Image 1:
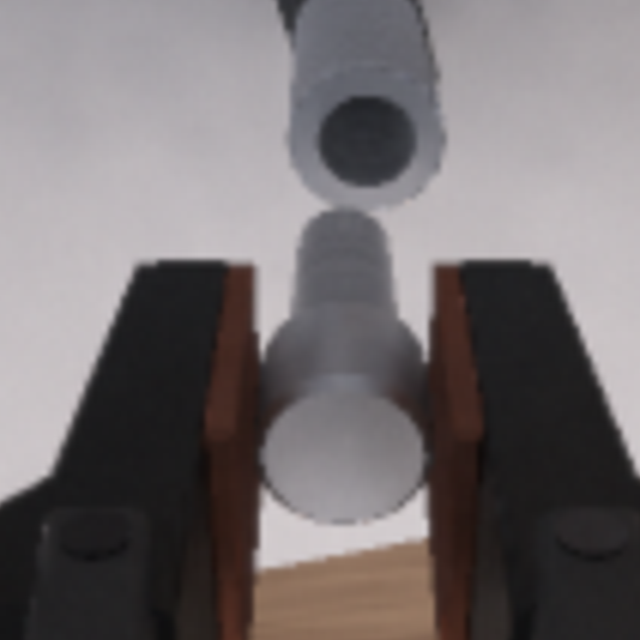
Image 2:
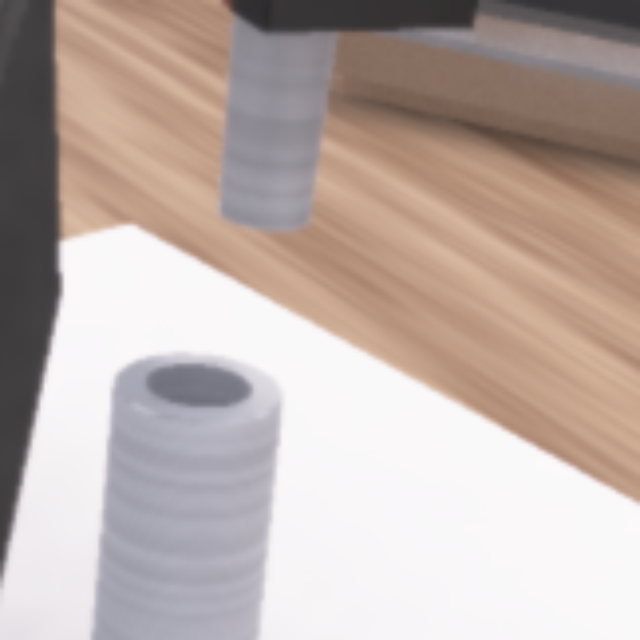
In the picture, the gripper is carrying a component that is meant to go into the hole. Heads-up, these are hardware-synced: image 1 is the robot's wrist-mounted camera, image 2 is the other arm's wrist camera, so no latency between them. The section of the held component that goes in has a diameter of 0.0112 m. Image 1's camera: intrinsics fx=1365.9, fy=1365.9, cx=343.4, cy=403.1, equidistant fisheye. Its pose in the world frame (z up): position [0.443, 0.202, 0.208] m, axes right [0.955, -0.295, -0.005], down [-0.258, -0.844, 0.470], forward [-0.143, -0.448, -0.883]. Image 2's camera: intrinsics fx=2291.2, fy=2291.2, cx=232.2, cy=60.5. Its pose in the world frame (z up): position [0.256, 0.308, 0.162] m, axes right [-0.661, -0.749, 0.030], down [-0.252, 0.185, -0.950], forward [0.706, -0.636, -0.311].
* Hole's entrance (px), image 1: (367, 141)
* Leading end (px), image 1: (343, 249)
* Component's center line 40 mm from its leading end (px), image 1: (343, 458)
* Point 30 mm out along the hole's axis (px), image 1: (376, 248)
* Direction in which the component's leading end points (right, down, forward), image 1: [0.00, -0.54, 0.84]
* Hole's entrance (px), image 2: (198, 385)
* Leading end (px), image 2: (263, 214)
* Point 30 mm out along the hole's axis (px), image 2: (222, 129)
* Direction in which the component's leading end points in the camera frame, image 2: [-0.10, 0.96, 0.27]
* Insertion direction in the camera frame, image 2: [-0.09, 0.96, 0.26]
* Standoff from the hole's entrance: 21 mm
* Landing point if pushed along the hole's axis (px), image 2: (246, 392)
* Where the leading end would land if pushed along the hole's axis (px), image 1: (341, 175)

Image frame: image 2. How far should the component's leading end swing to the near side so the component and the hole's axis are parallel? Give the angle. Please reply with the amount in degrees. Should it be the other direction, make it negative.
1

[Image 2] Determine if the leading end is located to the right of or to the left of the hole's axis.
Right

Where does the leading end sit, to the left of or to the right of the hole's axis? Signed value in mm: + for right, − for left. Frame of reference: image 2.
5

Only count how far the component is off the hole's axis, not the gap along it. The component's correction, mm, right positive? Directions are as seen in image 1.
3 mm

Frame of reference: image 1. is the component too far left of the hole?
yes
